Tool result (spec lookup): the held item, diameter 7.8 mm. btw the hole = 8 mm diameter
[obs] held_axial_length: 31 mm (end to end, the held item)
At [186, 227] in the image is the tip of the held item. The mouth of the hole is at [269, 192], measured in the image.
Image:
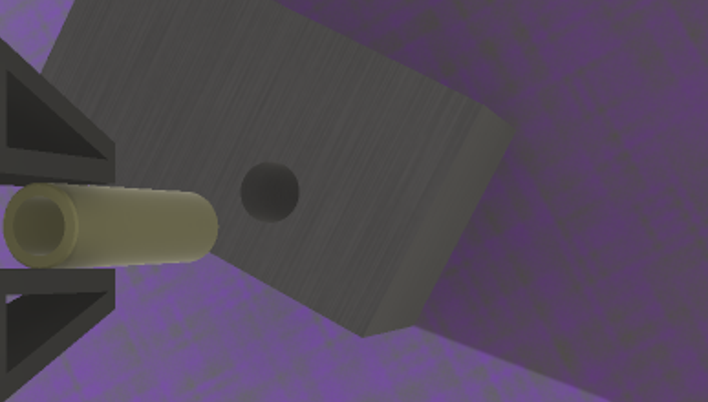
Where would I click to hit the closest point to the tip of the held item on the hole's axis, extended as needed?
[195, 179]
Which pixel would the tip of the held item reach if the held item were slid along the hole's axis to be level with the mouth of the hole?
[261, 232]
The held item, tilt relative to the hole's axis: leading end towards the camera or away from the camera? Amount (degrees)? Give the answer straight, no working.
3.6° towards
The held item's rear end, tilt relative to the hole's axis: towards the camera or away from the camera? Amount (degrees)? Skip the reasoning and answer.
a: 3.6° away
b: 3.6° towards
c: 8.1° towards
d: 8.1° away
a
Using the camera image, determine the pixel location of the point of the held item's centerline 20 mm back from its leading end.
[97, 226]
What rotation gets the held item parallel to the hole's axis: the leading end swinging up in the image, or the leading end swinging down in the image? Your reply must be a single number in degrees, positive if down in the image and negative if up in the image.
1.7
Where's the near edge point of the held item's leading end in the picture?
[218, 231]
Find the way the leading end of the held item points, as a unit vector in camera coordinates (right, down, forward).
[0.35, -0.02, 0.94]
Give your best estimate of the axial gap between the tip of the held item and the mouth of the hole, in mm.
26.8
